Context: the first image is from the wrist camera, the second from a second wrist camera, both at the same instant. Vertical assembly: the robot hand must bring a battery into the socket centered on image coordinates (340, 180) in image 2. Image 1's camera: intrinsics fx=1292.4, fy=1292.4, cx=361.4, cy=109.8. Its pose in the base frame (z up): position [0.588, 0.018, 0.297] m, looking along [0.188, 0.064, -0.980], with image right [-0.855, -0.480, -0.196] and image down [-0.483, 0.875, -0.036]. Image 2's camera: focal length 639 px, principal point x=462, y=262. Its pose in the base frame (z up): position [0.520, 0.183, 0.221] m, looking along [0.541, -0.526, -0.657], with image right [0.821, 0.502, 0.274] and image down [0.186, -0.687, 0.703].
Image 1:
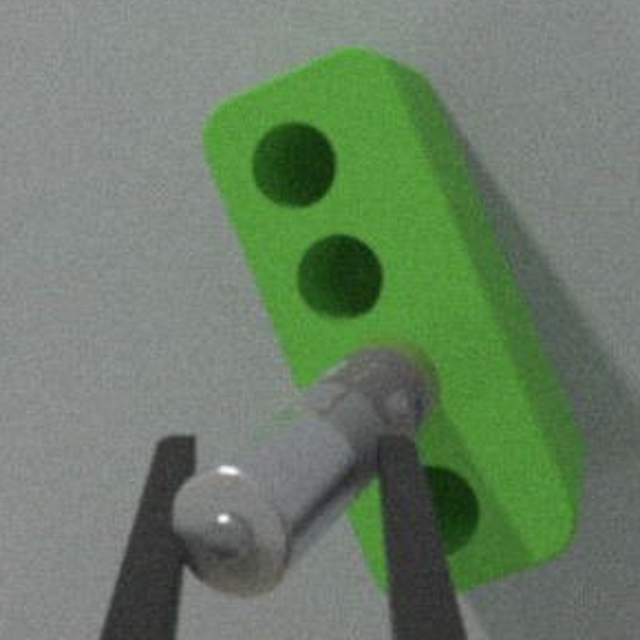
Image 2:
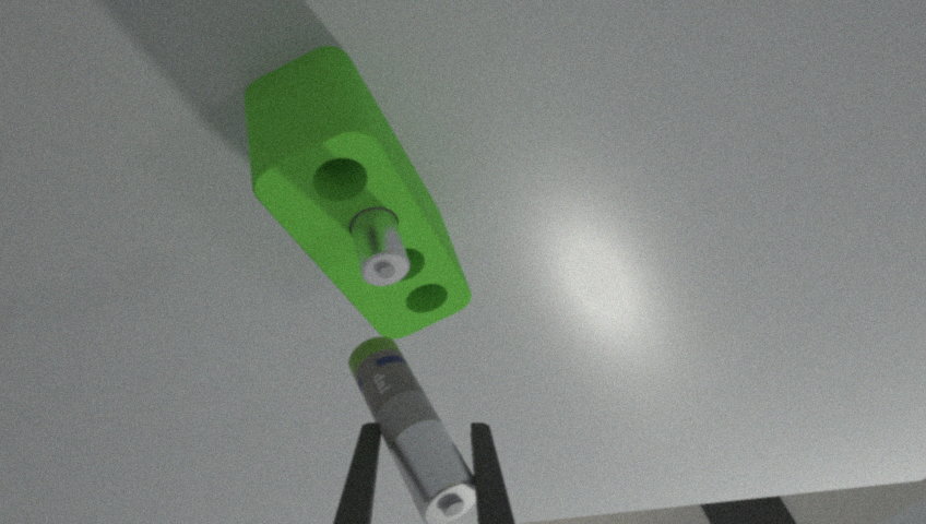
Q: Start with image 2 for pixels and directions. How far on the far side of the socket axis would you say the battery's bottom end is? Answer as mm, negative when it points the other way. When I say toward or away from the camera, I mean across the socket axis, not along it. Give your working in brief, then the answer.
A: Image 2: tip at x=373, y=356, socket at x=340, y=180
Image 1: tip at x=393, y=383, socket at x=434, y=511
Let g be the gap along the axis, d the offset away from image 2's camera, and s the offset to the right in image 2
s ≈ -2.2 mm
In image 2 it looks 48.3 mm out along the axis: 0.63 g + 0.78 d + 0.01 s = 48.3
In image 1 it looks -12.2 mm out along the axis: 0.29 g - 0.81 d + 0.5 s = -12.2
Solving: g = 41.4 mm, d = 28.5 mm
So: 28.5
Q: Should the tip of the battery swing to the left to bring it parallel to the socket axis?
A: No
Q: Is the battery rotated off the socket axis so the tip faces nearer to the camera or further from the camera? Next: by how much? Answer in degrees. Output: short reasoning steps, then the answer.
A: If it were straight, the battery would be seen about 55° from end-on
It's seen about 47° from end-on
Its tail end leans 55 - 47 = 8° nearer to the camera, so its tip points further from the camera
So: Further, 8 degrees
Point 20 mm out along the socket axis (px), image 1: x=416, y=545
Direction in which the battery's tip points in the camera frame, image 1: [0.37, -0.12, 0.92]
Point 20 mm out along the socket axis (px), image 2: x=351, y=227
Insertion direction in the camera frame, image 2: [-0.27, -0.70, 0.66]
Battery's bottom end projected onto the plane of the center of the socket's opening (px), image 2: x=349, y=251
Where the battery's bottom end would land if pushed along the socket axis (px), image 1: x=435, y=342
